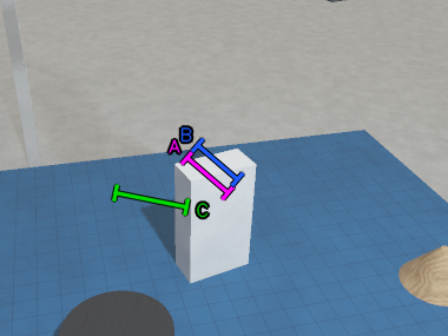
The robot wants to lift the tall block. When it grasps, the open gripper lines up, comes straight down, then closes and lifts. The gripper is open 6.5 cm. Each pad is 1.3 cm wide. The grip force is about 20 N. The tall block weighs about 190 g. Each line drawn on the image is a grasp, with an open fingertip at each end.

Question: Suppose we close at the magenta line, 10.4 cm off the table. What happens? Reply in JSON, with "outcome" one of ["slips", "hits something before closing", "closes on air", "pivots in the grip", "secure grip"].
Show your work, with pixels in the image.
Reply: Open fingertips: [187, 157] and [227, 192]
Way in: clear.
The fingers overlap it by 0.5 cm from their tips.
Width at the pads: 3.1 cm
Once gripped, the pads press on it head-on.
Weight: about 190 g
Center of mass: [213, 216], 1.1 cm horizontally from the middle of where it's gripped
The pads can hold that.
Answer: {"outcome": "secure grip"}
